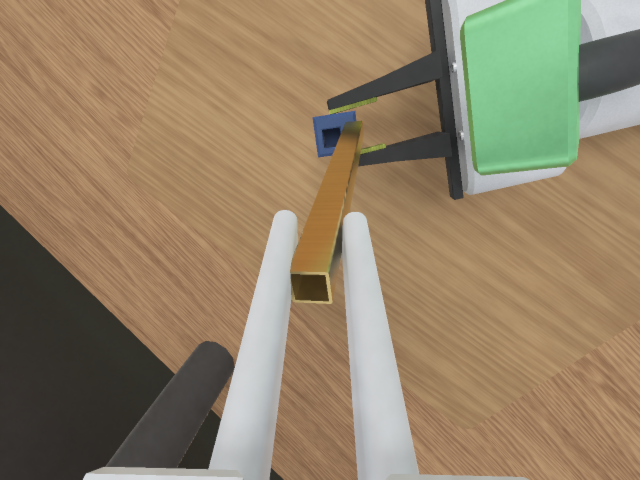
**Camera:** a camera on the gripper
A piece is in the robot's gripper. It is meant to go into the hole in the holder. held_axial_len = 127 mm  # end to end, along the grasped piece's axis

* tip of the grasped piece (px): (354, 130)
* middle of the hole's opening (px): (331, 138)
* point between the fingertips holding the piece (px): (319, 232)
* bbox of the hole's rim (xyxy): [321, 127, 341, 148]
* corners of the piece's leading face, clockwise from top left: (344, 121), (362, 120), (363, 138), (346, 139)
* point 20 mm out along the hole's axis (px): (331, 140)
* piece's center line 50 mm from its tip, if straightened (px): (360, 134)
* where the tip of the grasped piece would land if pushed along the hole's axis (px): (354, 130)

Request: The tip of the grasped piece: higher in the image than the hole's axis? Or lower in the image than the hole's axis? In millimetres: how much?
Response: higher, 4.2 mm

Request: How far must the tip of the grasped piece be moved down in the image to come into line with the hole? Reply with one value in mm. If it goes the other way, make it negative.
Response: 4.2

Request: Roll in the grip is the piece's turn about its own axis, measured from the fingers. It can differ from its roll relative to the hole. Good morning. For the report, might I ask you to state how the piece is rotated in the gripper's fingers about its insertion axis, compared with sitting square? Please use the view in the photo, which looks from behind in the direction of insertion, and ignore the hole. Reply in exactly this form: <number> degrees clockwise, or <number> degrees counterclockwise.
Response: 8 degrees counterclockwise

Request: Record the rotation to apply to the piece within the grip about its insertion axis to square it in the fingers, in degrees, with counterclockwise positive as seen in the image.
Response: -8°

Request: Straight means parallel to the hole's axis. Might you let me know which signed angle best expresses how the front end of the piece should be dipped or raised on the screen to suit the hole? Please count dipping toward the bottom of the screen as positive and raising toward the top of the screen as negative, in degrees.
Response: +14°
